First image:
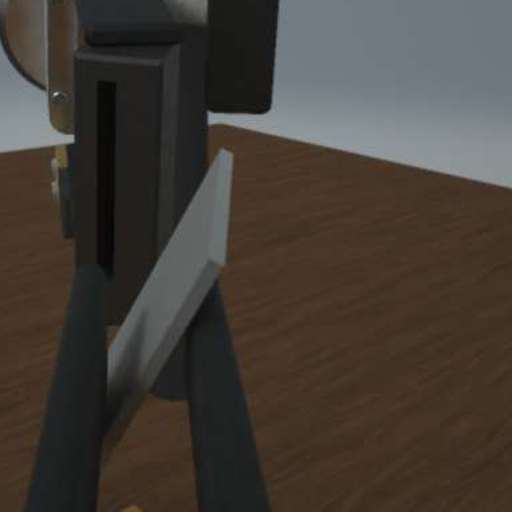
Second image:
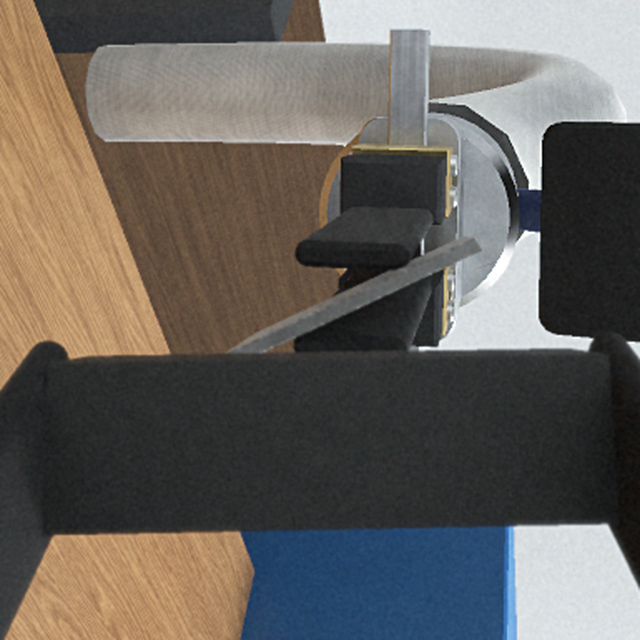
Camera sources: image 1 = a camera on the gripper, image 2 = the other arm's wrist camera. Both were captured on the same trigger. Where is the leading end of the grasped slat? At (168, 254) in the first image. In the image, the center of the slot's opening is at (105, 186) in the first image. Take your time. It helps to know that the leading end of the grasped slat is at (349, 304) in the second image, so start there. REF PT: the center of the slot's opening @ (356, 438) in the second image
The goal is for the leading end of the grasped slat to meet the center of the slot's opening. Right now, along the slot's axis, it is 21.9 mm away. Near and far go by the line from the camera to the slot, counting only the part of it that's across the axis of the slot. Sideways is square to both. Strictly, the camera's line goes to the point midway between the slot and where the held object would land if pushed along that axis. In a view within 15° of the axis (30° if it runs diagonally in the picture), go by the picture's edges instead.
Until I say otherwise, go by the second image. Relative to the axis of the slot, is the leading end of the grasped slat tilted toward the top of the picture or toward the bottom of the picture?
down
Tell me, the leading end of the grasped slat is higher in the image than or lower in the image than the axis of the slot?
higher
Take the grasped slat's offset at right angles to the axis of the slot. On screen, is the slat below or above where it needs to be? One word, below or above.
above
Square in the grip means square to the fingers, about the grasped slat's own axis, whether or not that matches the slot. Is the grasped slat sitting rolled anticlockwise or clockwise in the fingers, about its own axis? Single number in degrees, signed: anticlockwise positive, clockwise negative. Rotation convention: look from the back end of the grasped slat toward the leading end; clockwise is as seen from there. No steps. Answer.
-26
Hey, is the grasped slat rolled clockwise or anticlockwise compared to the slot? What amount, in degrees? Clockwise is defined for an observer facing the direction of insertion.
clockwise, 24°
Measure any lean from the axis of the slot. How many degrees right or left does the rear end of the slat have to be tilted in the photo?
5° left.
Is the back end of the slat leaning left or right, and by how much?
Right, 5°
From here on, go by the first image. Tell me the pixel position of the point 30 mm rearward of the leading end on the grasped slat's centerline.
(146, 355)
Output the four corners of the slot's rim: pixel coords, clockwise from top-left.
(97, 80), (116, 82), (113, 282), (96, 280)
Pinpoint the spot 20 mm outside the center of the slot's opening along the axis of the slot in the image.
(77, 235)
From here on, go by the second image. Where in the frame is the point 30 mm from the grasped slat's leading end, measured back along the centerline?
(359, 292)
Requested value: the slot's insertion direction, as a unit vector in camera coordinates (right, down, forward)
[0.02, -0.17, -0.99]
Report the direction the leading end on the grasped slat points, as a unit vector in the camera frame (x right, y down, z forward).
[-0.06, -0.10, -0.99]
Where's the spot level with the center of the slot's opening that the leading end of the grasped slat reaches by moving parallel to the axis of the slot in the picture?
(353, 302)
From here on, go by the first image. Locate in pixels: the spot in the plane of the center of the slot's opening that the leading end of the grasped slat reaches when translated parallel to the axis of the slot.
(188, 197)
